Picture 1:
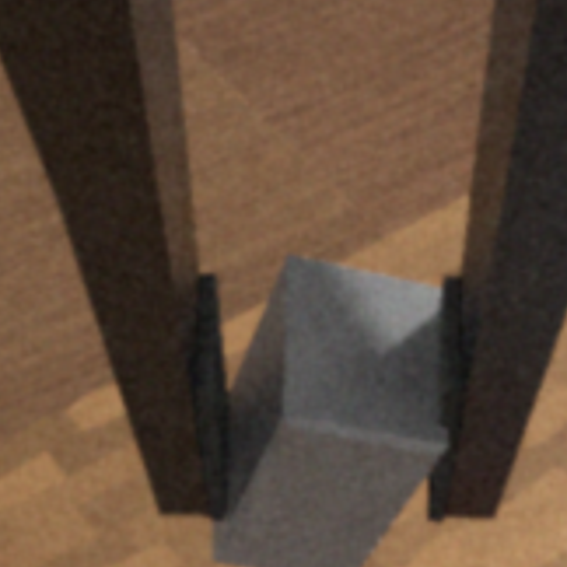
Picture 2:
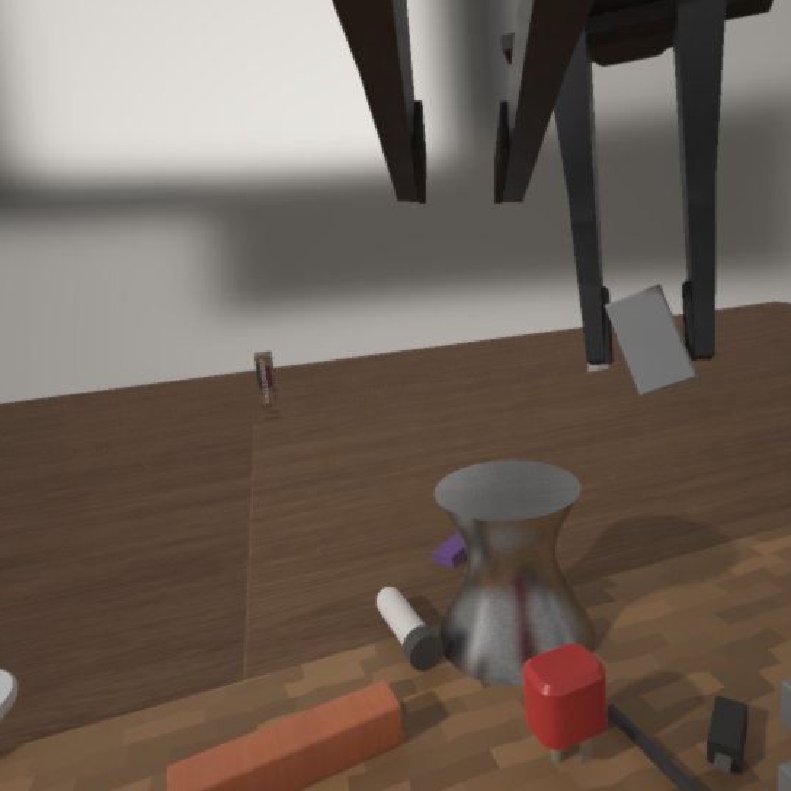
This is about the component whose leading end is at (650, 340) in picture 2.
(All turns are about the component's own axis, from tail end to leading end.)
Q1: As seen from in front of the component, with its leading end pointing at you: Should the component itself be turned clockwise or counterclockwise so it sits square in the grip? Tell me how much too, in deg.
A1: clockwise, 18°
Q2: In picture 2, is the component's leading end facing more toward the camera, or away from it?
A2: toward
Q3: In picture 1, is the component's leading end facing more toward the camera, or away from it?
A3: away
